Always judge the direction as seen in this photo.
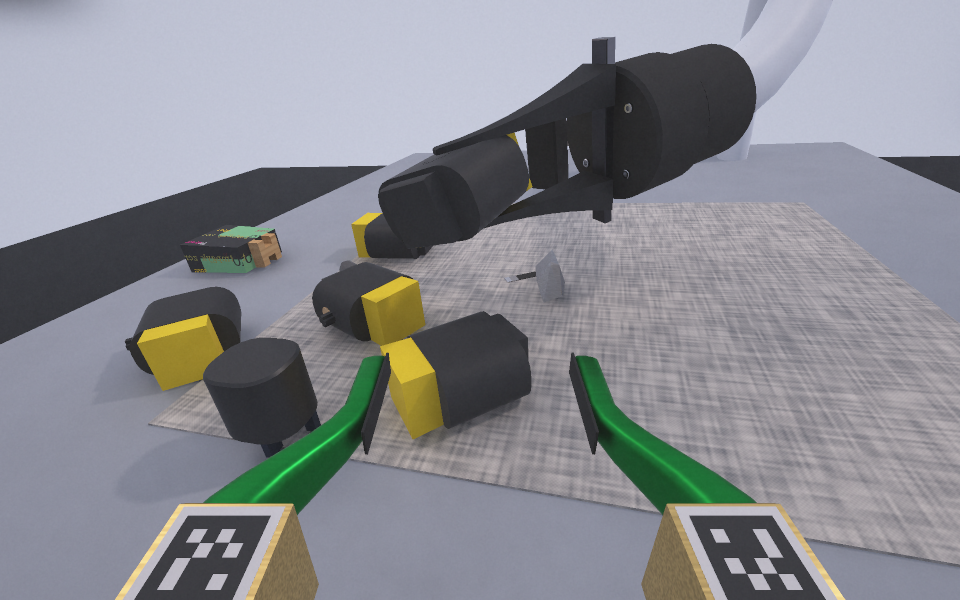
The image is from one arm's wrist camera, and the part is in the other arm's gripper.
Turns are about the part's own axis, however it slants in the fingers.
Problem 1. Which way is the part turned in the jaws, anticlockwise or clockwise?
anticlockwise
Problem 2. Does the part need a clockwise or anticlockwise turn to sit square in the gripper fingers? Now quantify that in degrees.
clockwise, 15°
